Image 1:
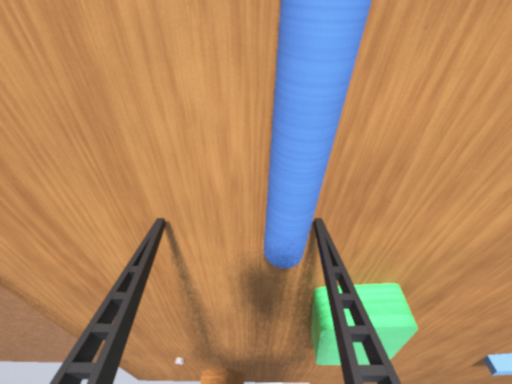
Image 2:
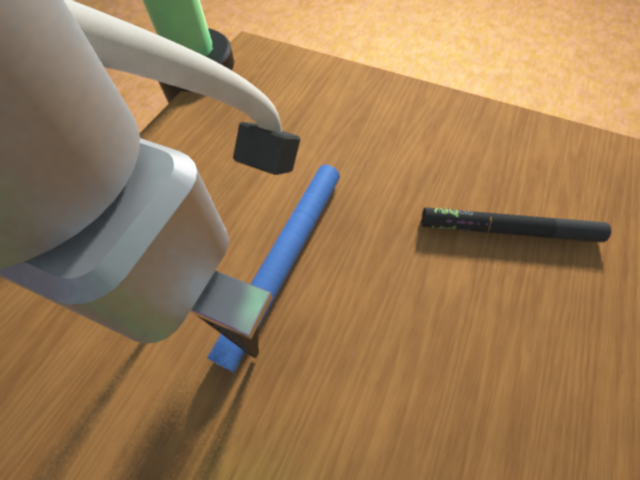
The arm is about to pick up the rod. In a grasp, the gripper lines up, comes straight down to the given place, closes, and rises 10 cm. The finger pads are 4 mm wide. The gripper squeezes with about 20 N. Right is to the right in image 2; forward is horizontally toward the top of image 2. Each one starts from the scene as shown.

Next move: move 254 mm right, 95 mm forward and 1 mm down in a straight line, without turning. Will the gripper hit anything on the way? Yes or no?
Yes

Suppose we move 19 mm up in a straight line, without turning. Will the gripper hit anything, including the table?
No.

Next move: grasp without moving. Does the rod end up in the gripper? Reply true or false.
true

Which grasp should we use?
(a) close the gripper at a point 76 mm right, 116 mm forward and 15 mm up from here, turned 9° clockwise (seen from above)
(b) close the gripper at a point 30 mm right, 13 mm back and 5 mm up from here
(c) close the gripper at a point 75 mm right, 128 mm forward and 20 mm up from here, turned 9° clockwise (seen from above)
(b)

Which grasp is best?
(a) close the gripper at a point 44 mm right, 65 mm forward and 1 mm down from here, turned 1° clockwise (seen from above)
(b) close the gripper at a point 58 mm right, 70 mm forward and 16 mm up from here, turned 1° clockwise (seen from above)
(a)

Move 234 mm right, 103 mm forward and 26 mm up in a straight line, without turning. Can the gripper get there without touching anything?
No.

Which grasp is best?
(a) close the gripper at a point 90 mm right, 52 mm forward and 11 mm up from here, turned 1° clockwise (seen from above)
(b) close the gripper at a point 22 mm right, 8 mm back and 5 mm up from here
(b)

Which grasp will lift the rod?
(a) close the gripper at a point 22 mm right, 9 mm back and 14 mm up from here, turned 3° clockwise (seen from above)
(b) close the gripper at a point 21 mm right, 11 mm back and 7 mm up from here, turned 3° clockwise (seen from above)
(b)

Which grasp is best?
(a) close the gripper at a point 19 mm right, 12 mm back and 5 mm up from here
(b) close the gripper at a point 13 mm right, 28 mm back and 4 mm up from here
(a)

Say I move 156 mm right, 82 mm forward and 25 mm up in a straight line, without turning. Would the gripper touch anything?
Yes.
